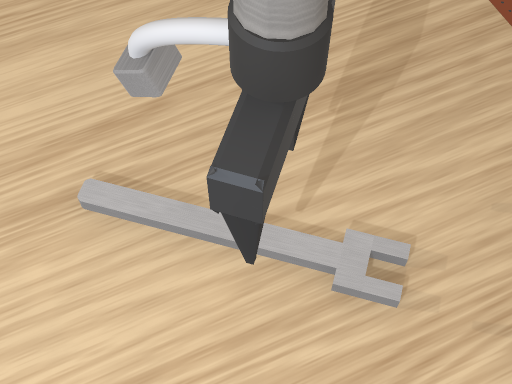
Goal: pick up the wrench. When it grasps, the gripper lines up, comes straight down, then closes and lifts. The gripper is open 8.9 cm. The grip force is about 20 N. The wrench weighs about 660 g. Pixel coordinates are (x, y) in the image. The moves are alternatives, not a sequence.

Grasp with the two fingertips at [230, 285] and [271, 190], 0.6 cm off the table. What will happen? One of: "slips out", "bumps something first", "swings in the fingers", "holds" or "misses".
holds

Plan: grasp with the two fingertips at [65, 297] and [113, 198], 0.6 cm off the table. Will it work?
No.

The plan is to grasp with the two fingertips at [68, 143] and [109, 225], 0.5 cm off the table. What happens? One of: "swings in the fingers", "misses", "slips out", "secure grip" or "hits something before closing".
slips out

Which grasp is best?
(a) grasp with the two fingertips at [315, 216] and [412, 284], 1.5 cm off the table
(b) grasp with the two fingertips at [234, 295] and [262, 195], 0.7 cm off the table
(b)

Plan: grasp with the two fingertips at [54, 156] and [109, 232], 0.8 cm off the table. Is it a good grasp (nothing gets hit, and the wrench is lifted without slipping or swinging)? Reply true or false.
false

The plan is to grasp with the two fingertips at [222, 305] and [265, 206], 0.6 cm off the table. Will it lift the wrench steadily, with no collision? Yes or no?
Yes

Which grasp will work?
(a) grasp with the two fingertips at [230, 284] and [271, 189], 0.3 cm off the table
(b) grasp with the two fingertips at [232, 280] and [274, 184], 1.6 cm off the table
(a)

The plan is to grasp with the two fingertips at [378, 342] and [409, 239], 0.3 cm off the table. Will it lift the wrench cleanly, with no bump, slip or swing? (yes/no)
no

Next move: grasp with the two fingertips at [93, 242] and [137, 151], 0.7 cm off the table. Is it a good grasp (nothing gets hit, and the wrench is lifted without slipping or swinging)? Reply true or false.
false
